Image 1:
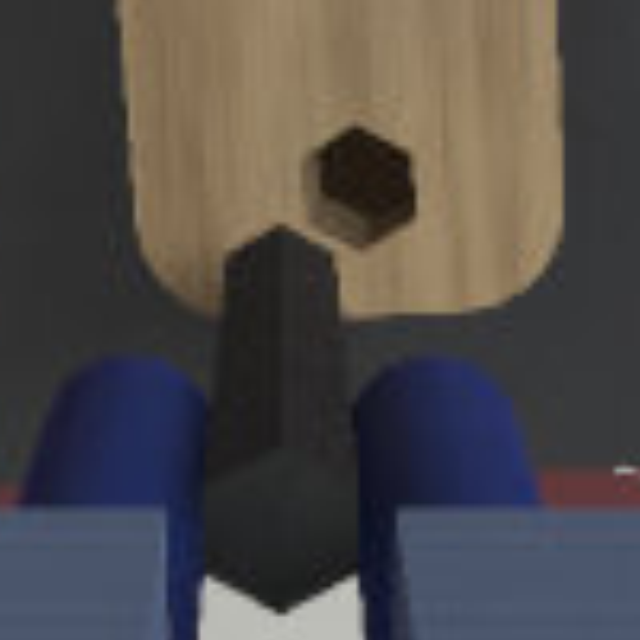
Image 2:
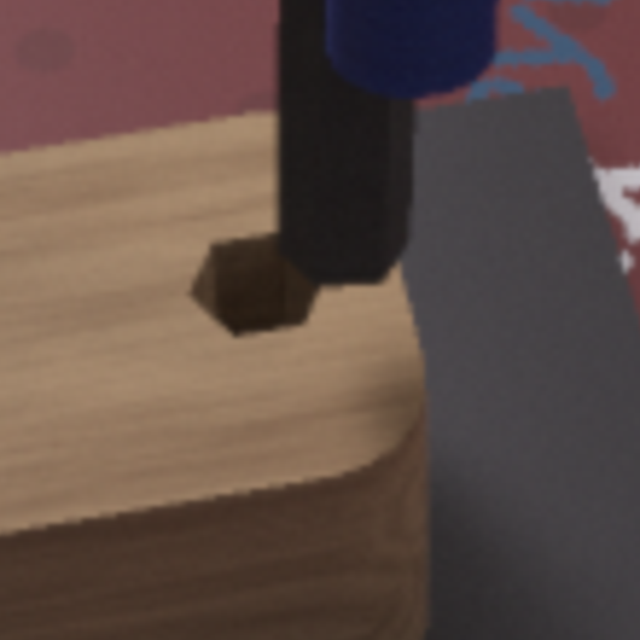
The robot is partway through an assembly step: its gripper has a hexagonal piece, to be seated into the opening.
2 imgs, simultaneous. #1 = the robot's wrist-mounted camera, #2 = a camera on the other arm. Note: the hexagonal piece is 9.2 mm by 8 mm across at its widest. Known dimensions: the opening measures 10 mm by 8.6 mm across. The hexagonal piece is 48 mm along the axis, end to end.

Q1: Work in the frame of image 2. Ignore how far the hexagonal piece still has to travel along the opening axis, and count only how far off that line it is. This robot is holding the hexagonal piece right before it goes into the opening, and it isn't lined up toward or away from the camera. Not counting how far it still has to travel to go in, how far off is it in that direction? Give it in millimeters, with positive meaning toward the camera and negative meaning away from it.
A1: +4.4 mm
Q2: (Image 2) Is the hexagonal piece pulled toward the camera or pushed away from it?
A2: pulled
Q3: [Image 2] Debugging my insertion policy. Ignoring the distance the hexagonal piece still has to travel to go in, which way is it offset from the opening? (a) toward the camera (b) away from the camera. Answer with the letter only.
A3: a
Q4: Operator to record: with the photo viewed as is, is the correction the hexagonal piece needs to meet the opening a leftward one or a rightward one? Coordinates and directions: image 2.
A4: Leftward
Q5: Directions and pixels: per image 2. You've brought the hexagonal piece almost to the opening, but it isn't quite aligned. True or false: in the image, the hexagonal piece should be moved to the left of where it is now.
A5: True
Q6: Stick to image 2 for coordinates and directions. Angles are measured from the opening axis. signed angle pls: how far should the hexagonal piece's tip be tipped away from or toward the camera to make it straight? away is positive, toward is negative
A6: +6°
